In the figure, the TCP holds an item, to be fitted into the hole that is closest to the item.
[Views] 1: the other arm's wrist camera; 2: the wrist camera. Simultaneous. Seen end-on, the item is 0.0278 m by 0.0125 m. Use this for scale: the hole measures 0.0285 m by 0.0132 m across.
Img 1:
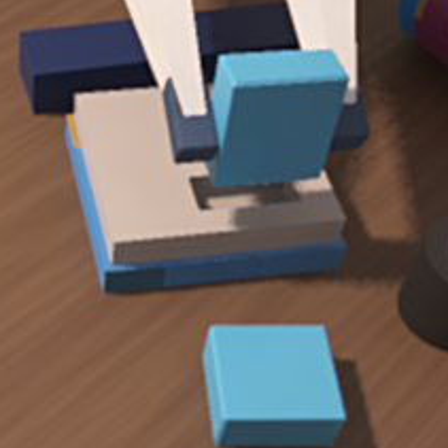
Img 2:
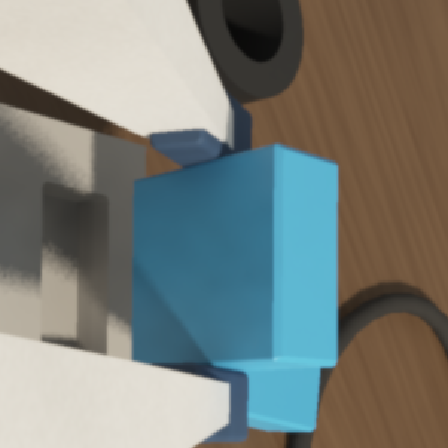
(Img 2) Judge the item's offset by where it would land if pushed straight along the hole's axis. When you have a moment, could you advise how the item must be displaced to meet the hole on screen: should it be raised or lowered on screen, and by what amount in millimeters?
Raised, 1.3 mm
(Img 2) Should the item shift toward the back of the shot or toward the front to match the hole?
Toward the front
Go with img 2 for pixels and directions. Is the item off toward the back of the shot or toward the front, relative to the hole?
Toward the back
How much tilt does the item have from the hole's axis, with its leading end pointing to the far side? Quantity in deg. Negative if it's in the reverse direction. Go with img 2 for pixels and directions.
+3.8
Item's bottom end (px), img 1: x=260, y=169
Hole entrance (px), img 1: x=244, y=189
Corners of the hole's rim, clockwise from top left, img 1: x=187, y=177, x=287, y=167, x=302, y=201, x=199, y=211
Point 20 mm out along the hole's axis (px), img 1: x=259, y=128
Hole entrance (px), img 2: x=75, y=281
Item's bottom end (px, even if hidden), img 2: x=161, y=279
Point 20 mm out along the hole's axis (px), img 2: x=170, y=269
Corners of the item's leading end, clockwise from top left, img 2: x=133, y=185, x=189, y=198, x=187, y=369, x=131, y=365
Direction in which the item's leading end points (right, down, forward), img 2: [-0.72, 0.02, 0.70]
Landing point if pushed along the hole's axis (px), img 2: x=106, y=286
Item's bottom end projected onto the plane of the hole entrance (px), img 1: x=250, y=205
